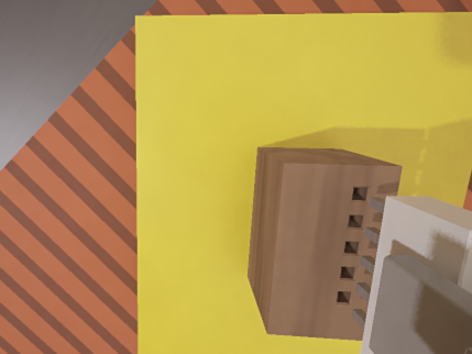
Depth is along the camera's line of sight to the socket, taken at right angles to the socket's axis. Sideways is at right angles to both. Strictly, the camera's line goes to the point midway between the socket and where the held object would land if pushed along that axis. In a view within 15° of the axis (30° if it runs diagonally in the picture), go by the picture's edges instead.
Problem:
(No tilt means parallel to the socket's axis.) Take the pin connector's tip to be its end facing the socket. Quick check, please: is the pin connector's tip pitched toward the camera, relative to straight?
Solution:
Yes

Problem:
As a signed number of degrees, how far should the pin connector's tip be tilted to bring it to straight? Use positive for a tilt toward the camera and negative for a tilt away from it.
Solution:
-4°
